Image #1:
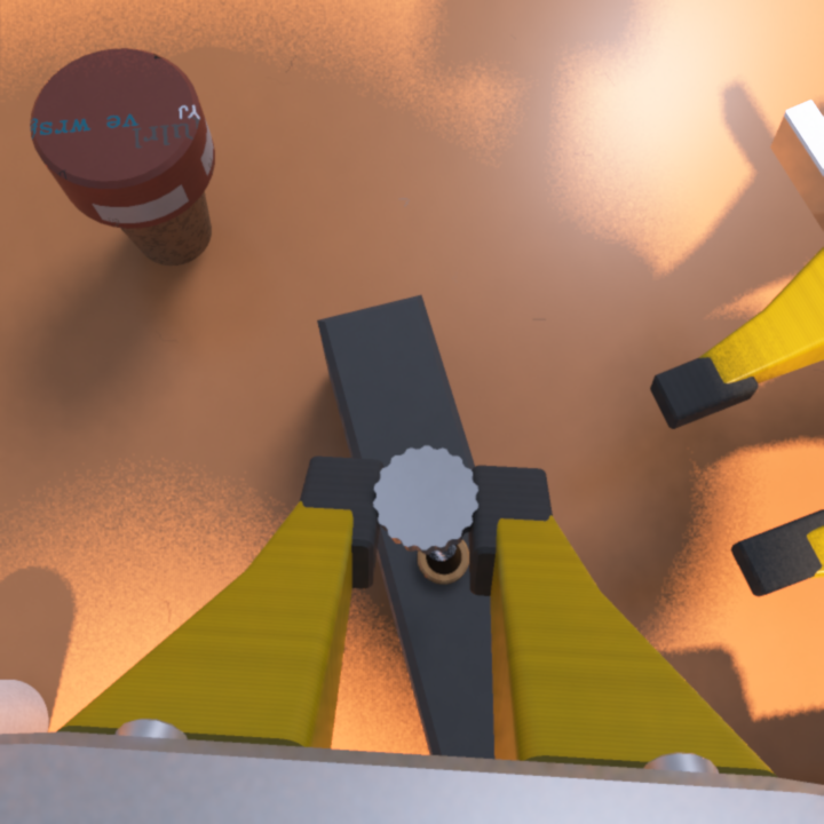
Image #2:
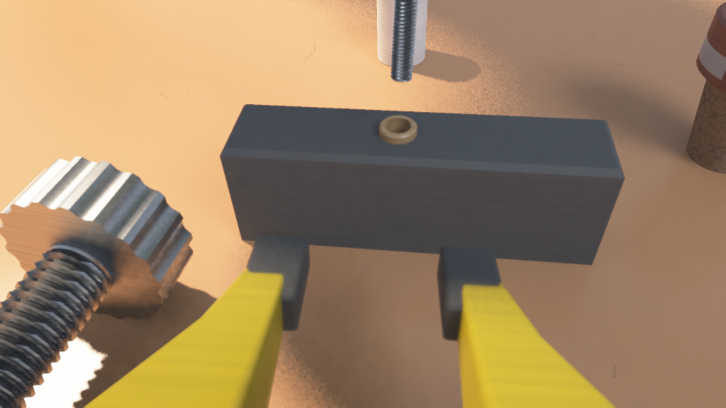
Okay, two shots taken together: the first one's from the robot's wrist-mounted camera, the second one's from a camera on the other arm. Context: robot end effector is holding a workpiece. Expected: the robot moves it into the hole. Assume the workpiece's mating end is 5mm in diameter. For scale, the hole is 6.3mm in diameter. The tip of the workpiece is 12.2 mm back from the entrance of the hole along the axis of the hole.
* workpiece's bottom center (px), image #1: (441, 545)
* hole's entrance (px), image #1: (443, 556)
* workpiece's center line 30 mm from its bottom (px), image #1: (429, 509)
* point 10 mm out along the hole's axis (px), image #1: (447, 548)
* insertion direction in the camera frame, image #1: [-0.02, 0.30, 0.95]
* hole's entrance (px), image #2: (398, 125)
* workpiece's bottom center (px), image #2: (401, 78)
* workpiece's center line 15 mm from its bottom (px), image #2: (405, 11)
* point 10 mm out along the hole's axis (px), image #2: (398, 89)
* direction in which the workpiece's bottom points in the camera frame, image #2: [-0.02, 0.78, 0.62]
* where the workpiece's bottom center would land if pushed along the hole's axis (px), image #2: (400, 122)
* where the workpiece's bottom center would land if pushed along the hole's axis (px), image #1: (436, 555)
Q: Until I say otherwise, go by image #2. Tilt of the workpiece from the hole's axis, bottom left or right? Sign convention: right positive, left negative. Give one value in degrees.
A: -3
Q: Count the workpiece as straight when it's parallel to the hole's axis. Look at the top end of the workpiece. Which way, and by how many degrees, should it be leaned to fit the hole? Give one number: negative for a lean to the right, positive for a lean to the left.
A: +3°
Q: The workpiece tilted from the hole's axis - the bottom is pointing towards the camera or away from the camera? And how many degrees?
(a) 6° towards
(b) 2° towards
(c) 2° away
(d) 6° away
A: a
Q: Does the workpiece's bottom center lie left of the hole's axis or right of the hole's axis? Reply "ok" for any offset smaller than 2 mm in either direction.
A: ok
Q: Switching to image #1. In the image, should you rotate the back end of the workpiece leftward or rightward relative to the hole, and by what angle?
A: Rightward, 6°
